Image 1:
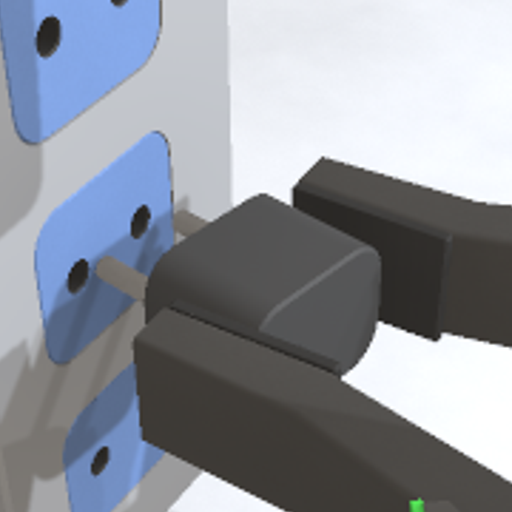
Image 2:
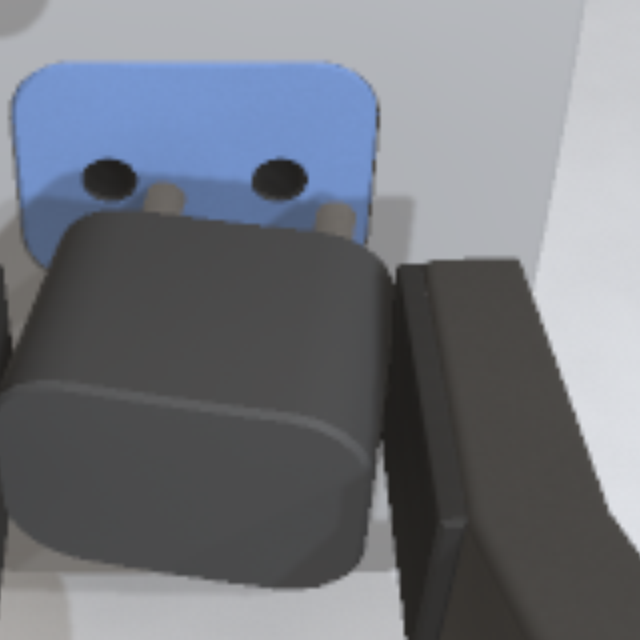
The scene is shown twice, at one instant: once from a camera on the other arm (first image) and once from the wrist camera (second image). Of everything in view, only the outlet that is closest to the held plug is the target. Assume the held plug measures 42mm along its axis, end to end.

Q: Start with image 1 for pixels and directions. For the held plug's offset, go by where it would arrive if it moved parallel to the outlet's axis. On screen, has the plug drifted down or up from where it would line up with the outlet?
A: Up

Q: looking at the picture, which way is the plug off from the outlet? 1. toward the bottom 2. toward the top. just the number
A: 2

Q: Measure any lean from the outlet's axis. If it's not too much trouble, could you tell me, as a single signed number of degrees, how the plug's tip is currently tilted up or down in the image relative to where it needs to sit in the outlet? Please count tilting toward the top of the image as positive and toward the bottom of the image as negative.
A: +7°

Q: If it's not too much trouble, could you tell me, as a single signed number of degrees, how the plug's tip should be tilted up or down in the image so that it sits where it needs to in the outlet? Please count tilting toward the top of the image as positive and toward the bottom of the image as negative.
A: -7°

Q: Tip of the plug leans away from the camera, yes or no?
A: Yes

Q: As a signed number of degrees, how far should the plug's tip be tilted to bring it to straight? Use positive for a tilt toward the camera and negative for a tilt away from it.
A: +8°

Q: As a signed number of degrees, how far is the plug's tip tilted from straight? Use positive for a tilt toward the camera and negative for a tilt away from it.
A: -8°

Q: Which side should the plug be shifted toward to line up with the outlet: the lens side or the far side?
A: the lens side

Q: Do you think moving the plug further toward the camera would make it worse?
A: No

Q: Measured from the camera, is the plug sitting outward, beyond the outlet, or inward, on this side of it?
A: Outward
